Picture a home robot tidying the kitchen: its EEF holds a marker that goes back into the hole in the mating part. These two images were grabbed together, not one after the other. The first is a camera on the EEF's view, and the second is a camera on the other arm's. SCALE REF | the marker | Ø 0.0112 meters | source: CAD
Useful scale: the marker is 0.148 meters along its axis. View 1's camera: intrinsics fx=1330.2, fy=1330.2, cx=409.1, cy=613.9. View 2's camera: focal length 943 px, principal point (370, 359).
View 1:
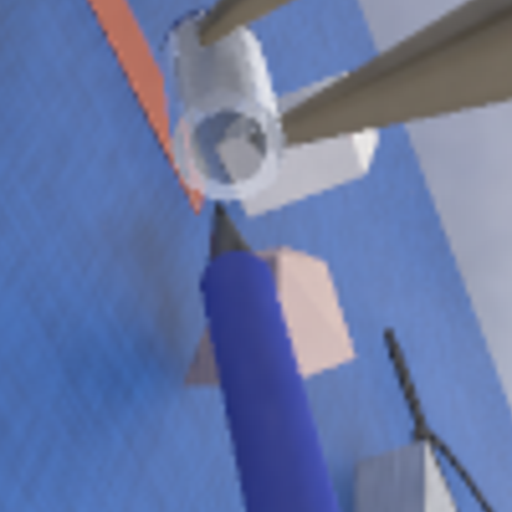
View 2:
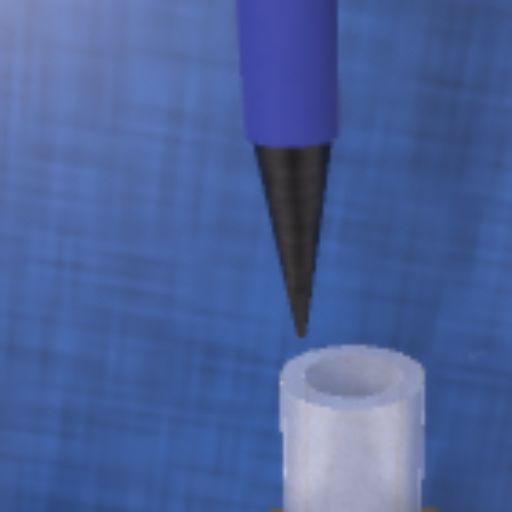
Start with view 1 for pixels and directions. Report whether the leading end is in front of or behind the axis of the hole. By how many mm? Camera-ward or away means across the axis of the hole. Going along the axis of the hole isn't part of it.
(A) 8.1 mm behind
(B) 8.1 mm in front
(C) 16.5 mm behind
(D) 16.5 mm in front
A
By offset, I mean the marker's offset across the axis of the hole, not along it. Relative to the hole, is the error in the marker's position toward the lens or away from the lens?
Away from the lens
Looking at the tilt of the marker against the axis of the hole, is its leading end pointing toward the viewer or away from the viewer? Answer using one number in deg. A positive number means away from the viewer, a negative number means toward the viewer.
-0.3
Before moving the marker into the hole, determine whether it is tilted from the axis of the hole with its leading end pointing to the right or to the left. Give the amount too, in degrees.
1.9° left
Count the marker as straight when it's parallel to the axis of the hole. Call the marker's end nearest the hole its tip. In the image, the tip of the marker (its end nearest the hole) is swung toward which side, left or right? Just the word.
left
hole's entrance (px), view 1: (229, 148)
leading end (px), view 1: (218, 205)
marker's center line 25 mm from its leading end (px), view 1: (236, 280)
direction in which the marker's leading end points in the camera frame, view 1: [-0.21, -0.68, 0.70]
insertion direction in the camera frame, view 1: [-0.18, -0.68, 0.71]
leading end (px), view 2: (301, 336)
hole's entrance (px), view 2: (352, 375)
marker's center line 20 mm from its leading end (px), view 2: (294, 187)
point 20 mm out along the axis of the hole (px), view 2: (352, 222)
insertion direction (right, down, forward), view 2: [-0.01, 0.91, 0.42]
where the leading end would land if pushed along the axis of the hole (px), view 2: (302, 356)
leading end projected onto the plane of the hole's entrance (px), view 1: (216, 197)
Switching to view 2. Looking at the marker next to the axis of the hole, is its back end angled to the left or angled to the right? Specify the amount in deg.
0.9° left
